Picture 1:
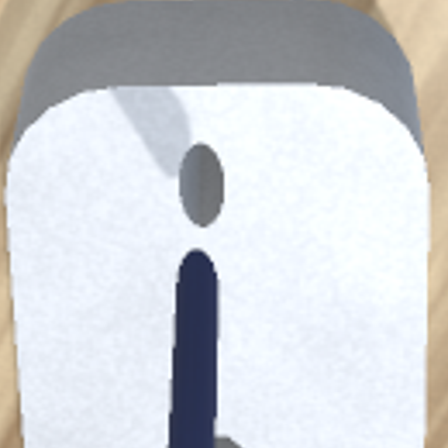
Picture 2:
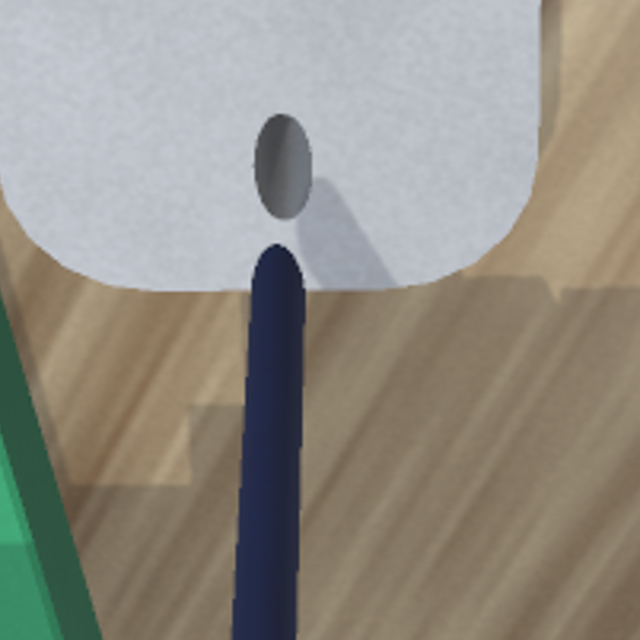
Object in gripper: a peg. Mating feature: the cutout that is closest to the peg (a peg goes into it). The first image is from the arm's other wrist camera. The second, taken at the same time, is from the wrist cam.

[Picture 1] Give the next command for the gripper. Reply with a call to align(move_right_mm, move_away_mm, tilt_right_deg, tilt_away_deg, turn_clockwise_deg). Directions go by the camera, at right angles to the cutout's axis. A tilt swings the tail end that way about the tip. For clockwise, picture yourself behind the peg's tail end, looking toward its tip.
align(0.0, 0.0, 0, 0, 0)
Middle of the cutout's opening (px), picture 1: [201, 185]
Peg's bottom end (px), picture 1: [197, 288]
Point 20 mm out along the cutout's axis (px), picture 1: [197, 300]
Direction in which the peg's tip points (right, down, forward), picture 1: [0.05, -0.44, 0.89]
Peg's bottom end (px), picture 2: [278, 295]
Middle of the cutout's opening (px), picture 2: [283, 167]
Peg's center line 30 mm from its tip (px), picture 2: [267, 561]
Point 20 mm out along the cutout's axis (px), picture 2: [277, 311]
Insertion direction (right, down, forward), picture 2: [0.06, -0.44, 0.89]
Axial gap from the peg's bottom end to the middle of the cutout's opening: 18.1 mm
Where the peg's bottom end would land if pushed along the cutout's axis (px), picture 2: [283, 167]
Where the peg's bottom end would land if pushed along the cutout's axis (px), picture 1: [201, 185]
